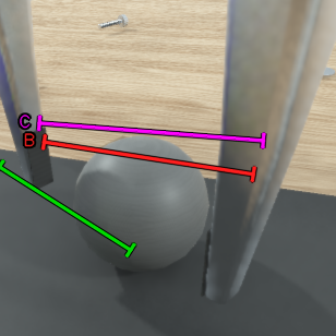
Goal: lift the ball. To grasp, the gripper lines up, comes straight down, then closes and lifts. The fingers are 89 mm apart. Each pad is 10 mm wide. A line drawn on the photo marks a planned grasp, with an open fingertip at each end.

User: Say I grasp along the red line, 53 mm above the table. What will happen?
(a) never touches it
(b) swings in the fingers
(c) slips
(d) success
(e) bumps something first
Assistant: c
